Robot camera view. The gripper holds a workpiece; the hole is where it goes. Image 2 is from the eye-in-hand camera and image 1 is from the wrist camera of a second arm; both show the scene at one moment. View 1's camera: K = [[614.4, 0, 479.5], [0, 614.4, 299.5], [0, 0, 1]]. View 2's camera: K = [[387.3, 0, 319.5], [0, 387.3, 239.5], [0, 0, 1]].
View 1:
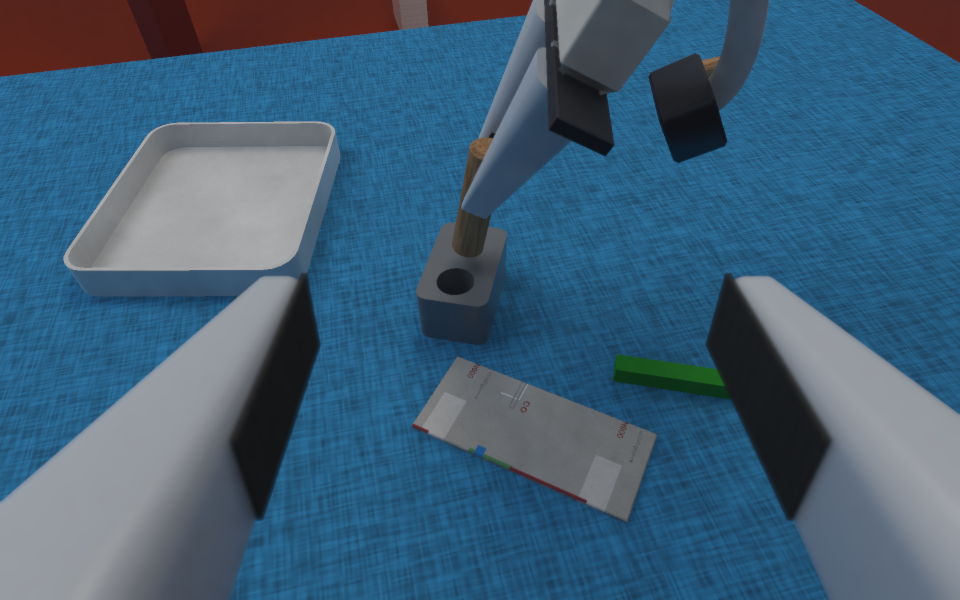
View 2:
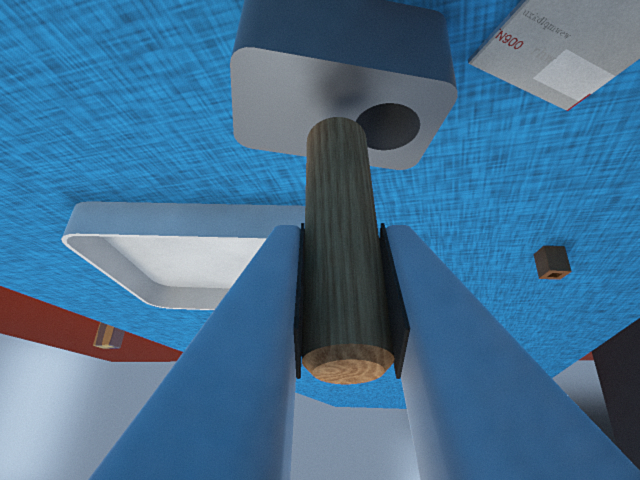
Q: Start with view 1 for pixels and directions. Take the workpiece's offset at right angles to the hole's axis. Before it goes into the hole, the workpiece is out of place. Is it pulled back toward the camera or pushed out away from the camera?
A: Pushed out

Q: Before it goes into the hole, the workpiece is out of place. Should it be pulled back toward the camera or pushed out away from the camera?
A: Pulled back

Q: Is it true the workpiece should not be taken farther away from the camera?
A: Yes

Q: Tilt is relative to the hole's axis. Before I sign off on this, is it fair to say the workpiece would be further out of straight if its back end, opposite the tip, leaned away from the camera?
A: No

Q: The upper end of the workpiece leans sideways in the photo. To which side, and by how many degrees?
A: Right, 10°

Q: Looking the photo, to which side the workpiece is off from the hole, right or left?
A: Right

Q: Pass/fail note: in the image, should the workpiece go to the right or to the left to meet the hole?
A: To the left
